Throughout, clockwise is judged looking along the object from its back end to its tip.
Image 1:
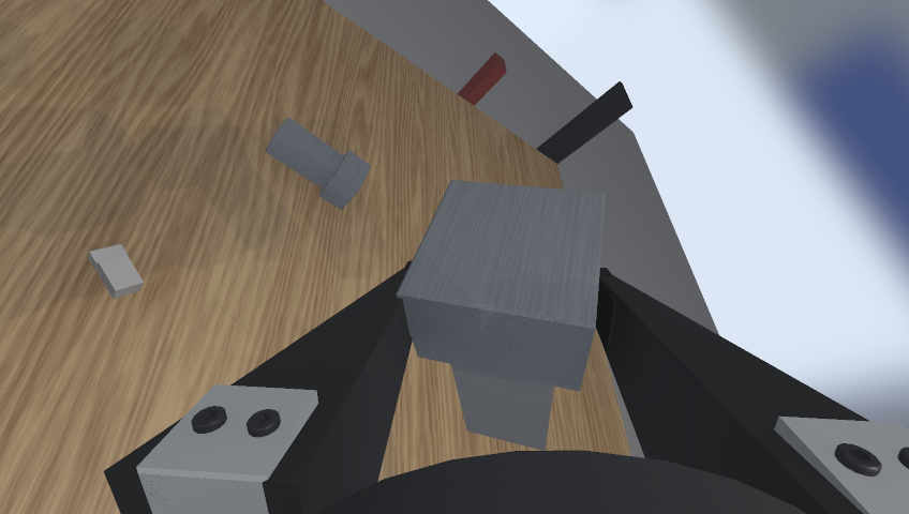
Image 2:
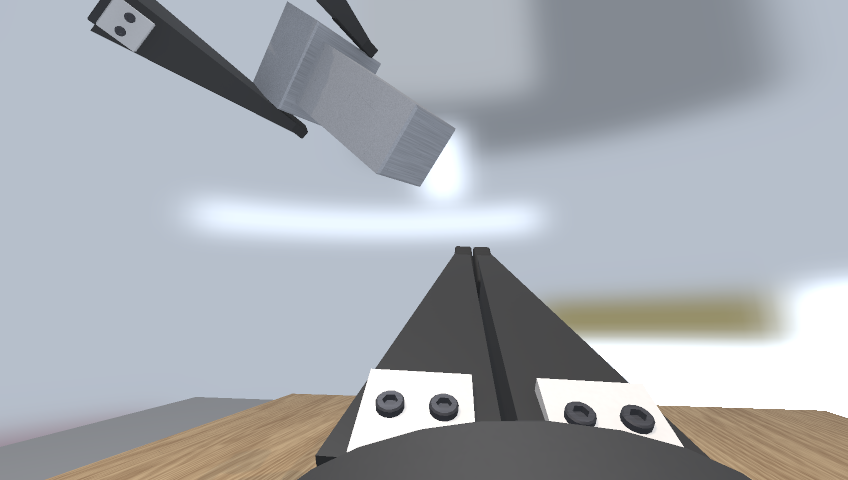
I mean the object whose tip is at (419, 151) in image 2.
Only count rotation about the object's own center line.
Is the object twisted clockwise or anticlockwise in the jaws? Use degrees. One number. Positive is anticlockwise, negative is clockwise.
-13
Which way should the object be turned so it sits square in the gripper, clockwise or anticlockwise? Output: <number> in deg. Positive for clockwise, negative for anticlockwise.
-13
